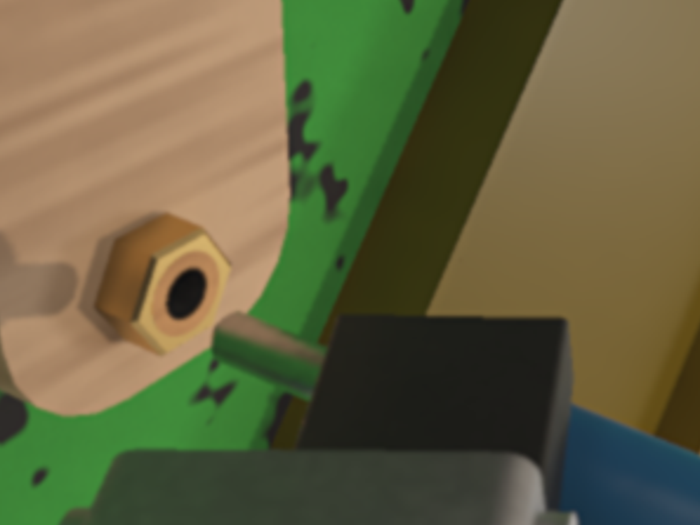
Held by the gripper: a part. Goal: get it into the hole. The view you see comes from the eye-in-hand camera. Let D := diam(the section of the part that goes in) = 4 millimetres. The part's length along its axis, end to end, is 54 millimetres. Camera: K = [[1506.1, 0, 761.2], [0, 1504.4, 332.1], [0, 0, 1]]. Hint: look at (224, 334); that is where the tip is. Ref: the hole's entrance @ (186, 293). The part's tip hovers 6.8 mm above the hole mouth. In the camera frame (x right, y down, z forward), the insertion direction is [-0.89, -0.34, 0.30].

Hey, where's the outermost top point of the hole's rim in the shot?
(198, 267)

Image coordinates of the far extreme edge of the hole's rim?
(202, 300)

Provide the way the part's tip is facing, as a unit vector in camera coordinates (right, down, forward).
[-0.89, -0.34, 0.30]

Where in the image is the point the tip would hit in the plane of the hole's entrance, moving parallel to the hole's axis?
(152, 303)

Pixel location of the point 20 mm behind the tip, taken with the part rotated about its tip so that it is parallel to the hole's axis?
(451, 431)

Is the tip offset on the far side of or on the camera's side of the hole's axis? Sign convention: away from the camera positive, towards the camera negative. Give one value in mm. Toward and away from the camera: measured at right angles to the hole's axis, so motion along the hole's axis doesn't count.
-3

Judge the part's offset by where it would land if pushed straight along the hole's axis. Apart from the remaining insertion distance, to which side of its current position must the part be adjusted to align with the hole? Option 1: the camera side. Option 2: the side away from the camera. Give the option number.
2
